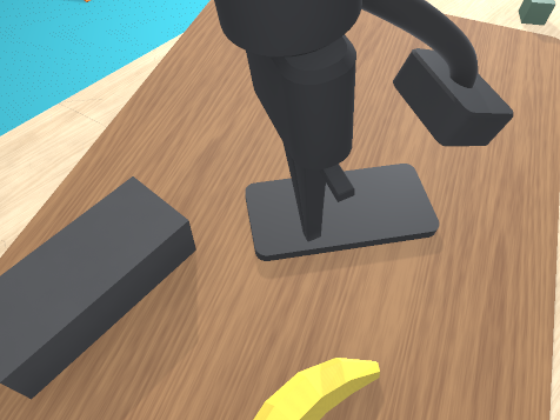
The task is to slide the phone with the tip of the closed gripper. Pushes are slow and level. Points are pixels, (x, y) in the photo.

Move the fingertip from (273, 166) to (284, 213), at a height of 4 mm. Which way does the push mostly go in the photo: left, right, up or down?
down

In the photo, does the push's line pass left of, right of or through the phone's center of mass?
Left of it

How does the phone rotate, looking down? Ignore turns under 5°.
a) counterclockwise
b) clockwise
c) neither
a
